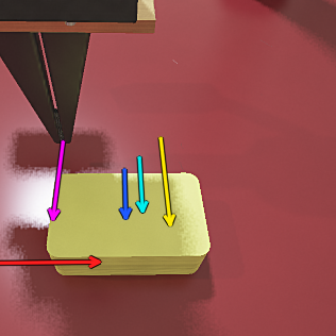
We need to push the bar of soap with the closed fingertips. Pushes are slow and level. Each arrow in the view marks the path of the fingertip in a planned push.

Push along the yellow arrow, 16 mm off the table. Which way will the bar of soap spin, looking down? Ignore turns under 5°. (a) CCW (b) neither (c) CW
c
